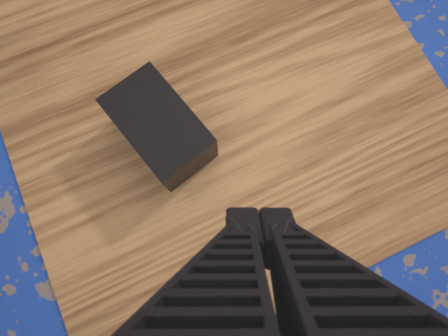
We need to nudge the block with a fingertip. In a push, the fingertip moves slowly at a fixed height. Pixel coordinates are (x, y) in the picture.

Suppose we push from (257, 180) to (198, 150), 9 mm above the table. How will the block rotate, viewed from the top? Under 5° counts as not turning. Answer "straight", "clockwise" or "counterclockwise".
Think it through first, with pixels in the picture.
In the picture, it goes mostly left.
The center of mass is at (160, 129).
The push's line passes through the center of mass.
Pushing left, through the center of mass, slides it with almost no turn.
Answer: straight
